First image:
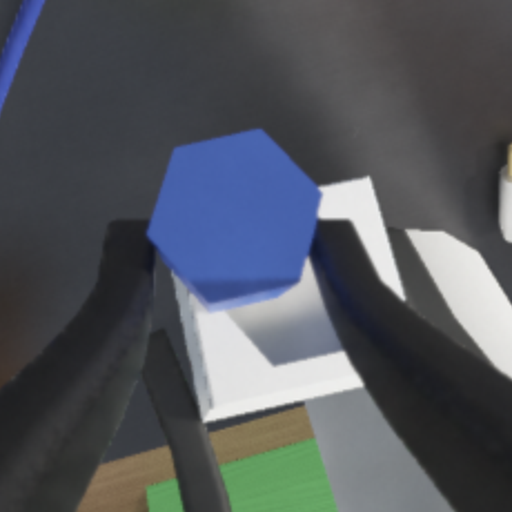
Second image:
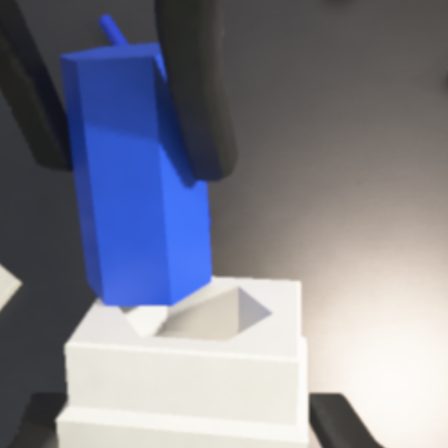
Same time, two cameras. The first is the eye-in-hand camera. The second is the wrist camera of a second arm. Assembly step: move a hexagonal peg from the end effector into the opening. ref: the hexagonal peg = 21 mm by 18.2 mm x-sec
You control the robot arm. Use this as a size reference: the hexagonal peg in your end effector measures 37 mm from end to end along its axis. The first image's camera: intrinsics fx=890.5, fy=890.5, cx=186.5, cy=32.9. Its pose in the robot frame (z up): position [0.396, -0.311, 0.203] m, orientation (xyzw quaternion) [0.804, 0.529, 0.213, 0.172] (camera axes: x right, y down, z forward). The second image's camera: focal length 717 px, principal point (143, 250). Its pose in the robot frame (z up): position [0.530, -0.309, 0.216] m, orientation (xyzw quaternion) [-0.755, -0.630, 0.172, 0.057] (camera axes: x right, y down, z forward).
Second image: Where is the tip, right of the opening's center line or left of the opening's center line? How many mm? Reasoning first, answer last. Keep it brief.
Tip at (148, 282), opening at (193, 308)
Gap along the axis ≈ 0.9 mm
Pushed straight in, it lands at (148, 287)
Its miss has a component of 44.1 px left
Scale that way ≈ 6.27 px/mm
Offset = 44.1 / 6.27 = 7.0 mm
So: 7.0 mm left
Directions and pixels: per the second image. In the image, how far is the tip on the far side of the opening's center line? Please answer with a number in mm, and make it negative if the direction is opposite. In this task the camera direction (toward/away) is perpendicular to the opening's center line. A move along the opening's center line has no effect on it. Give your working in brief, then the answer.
Tip at (148, 282), opening at (193, 308)
Gap along the axis ≈ 0.9 mm
Pushed straight in, it lands at (148, 287)
Its miss has a component of 22.2 px away from the camera
Scale that way ≈ 2.4 px/mm
Offset = 22.2 / 2.4 = 9.2 mm
So: 9.2
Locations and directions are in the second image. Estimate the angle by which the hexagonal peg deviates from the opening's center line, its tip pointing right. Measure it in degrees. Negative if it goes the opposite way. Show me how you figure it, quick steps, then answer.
Tip at (148, 282)
30 mm back along its center line: (132, 99)
If it were straight, that would be at (144, 97)
The difference has a component of 11.7 px left
At about 6.61 px/mm, that's 11.7 / 6.61 = 1.8 mm
Its rear end leans asin(1.8 / 30) = 3° that way, so its tip points right
So: 3
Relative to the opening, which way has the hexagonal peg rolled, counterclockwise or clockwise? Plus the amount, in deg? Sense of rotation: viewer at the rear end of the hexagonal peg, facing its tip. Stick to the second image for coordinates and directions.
1 deg counterclockwise
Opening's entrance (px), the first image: (295, 287)
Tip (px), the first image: (229, 246)
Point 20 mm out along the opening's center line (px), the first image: (313, 268)
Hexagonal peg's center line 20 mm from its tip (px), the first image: (232, 231)
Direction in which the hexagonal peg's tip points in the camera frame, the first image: [0.03, 0.33, 0.94]
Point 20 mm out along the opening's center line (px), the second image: (192, 181)
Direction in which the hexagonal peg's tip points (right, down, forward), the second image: [0.09, 0.93, 0.36]
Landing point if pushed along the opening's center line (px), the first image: (229, 247)
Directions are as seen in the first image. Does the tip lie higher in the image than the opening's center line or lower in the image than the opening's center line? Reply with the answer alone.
Higher
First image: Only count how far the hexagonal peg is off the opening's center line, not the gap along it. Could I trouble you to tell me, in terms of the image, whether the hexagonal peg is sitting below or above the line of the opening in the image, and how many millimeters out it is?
Above, 6.0 mm
